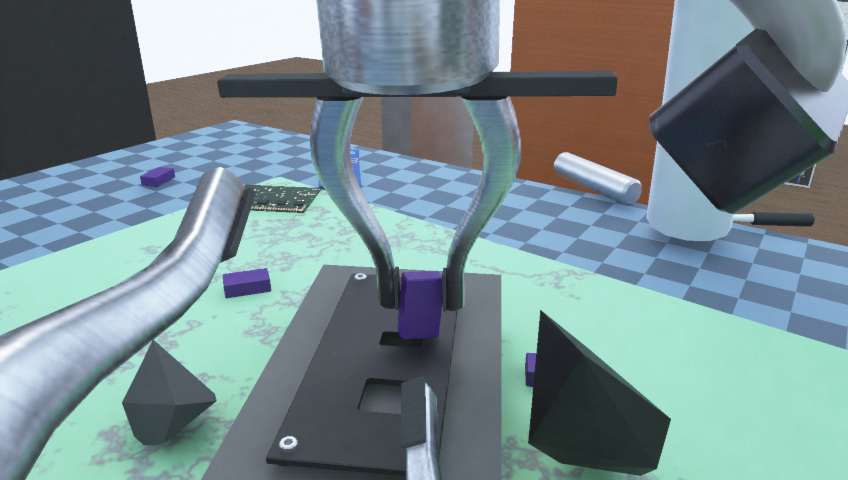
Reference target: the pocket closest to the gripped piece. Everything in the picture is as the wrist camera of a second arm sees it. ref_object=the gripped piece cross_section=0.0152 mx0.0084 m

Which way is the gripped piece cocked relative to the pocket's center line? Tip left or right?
left
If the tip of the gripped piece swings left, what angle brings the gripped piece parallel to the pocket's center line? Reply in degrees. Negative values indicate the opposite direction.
-5
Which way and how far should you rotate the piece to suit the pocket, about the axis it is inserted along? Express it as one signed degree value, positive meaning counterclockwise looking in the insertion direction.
-23°
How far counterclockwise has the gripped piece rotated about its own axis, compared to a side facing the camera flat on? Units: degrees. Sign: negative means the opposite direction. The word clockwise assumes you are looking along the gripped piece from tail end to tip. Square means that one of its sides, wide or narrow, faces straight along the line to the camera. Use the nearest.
19
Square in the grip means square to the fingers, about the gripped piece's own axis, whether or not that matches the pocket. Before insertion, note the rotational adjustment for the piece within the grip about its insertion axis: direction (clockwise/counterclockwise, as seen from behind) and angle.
Clockwise, 24°
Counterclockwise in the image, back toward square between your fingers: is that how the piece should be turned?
No
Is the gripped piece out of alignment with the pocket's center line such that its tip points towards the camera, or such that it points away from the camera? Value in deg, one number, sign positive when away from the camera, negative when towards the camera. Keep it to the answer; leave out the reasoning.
-5
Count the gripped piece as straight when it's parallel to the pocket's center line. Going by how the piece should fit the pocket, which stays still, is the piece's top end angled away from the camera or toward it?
The top end is angled 5 degrees away from the camera.
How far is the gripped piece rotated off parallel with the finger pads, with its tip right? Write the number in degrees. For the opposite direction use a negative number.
-6
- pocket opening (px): [401, 339]
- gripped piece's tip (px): [417, 334]
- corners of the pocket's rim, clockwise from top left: [382, 331], [423, 333], [421, 348], [378, 345]
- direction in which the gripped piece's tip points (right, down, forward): [-0.08, 0.94, 0.33]
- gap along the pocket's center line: 2.3 mm
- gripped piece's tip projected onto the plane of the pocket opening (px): [417, 338]
